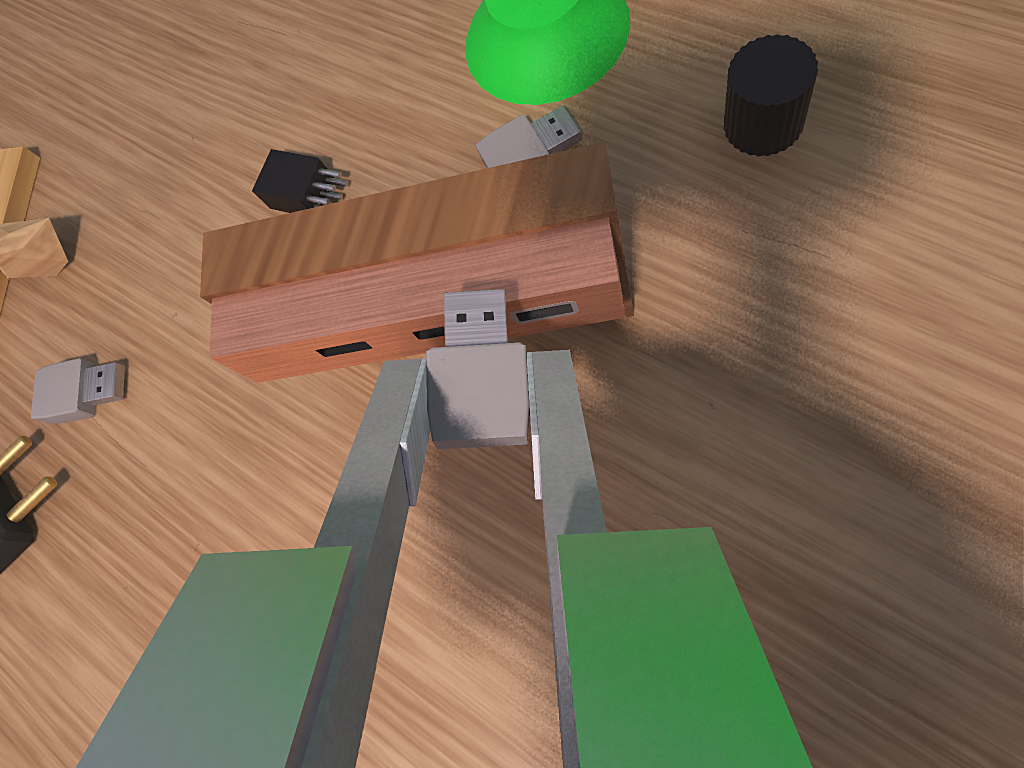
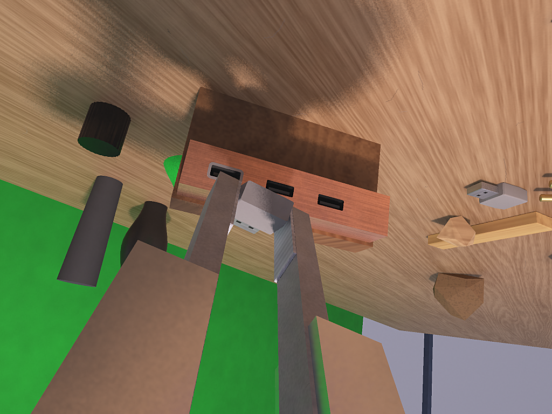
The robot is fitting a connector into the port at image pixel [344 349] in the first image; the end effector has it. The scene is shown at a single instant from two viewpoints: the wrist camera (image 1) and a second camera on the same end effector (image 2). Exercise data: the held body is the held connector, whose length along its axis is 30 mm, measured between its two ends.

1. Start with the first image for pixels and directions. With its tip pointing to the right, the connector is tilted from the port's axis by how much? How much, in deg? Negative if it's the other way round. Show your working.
Tip at (475, 294)
20 mm back along its center line: (478, 391)
If it were straight, that would be at (483, 390)
The difference has a component of 4.0 px to the left
At about 5.25 px/mm, that's 4.0 / 5.25 = 0.8 mm
Its back end leans asin(0.8 / 20) = 2° that way, so its tip points to the right
So: 2
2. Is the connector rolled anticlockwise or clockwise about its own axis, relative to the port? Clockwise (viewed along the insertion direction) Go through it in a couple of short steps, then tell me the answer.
Across its tip, its midline runs from (444, 296) to (505, 292)
Matched to the port, that would run from (446, 298) to (504, 290)
So it's rolled about 11° clockwise
So: Clockwise
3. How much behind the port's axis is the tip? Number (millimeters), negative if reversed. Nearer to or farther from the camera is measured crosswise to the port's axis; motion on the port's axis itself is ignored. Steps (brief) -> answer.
The first image: tip at (475, 294), port at (344, 349)
The second image: tip at (242, 223), port at (330, 202)
Let g be the gap along the axis, d the offset away from the first image's camera, and s the offset to the right in the first image
s ≈ 28.4 mm
In the first image it looks -10.6 mm out along the axis: 0.93 g + 0.38 d - 0.03 s = -10.6
In the second image it looks -33.5 mm out along the axis: 0.52 g + 0.77 d - 0.37 s = -33.5
Solving: g = 2.4 mm, d = -31.5 mm
So: -31.5
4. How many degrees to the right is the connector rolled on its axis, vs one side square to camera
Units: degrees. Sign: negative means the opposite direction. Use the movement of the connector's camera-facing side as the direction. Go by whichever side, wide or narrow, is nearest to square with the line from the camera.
-4
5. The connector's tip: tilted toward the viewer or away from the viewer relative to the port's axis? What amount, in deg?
2 degrees toward
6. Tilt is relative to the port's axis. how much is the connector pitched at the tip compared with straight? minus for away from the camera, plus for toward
+2°
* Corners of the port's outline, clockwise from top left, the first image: (314, 350), (364, 340), (373, 348), (324, 357)
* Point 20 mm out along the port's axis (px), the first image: (345, 431)
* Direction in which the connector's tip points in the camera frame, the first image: [-0.05, -0.96, 0.28]
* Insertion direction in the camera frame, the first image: [-0.09, -0.95, 0.31]
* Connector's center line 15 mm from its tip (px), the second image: (254, 213)
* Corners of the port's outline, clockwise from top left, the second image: (318, 193), (344, 200), (342, 211), (317, 204)
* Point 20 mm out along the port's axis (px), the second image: (352, 188)
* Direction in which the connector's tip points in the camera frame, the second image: [-0.35, 0.28, 0.90]
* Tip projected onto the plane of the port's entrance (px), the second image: (241, 224)
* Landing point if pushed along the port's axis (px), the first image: (474, 284)
